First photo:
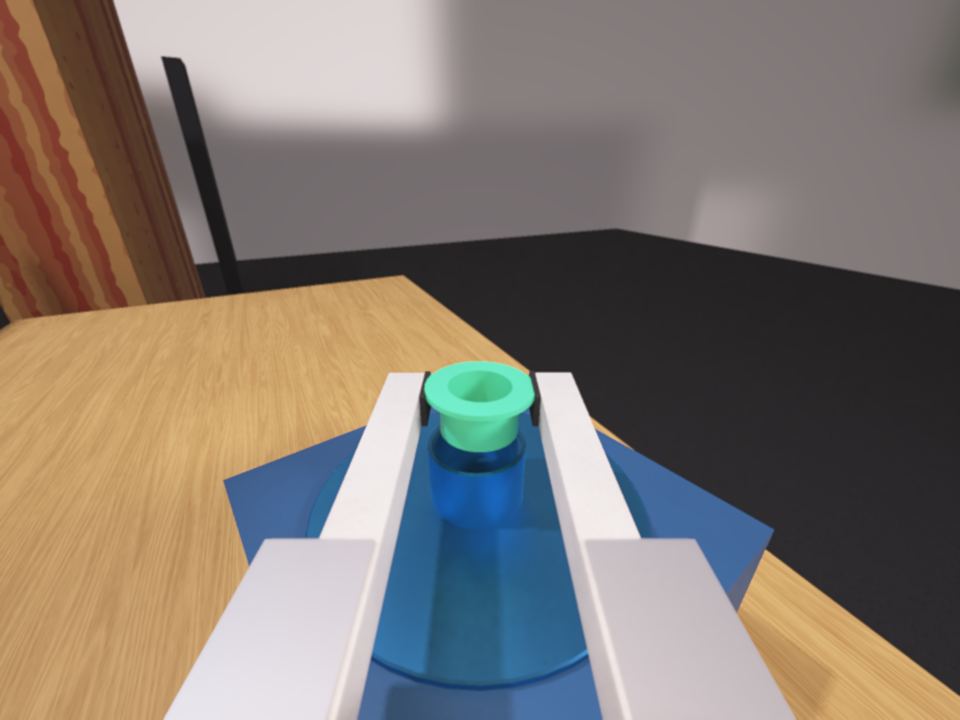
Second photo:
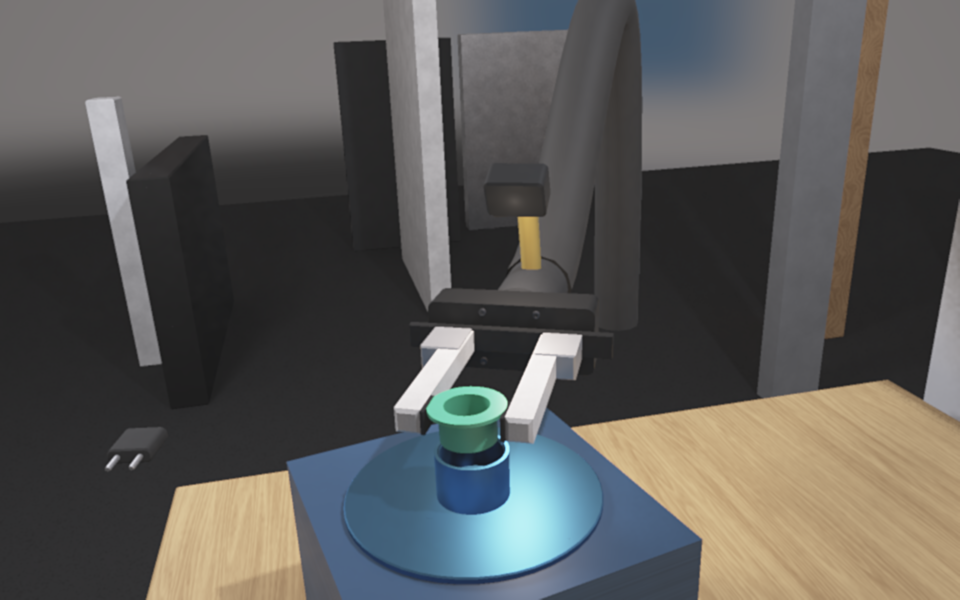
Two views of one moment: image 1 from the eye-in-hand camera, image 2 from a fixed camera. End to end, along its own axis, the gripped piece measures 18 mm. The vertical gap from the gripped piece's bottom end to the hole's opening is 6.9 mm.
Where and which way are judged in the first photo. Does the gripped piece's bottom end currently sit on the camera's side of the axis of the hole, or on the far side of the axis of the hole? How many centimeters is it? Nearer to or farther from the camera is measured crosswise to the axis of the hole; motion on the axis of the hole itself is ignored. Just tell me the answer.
Far side, 0.02 cm
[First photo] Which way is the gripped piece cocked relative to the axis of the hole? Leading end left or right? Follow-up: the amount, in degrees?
Left, 1 degree
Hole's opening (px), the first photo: x=476, y=442
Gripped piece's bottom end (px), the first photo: x=479, y=427
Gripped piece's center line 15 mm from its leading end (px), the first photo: x=479, y=393
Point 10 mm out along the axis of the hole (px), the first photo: x=476, y=421
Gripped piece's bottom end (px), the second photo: x=468, y=437
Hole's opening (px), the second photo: x=471, y=449
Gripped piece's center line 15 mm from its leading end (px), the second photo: x=467, y=411
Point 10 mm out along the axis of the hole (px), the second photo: x=470, y=432
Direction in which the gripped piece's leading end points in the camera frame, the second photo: [0.05, 0.94, 0.34]
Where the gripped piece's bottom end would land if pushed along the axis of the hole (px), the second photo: x=469, y=449
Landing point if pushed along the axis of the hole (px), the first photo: x=479, y=441
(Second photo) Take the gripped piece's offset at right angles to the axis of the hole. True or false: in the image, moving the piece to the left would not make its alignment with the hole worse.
False
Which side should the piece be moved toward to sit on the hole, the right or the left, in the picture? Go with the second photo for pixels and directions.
right
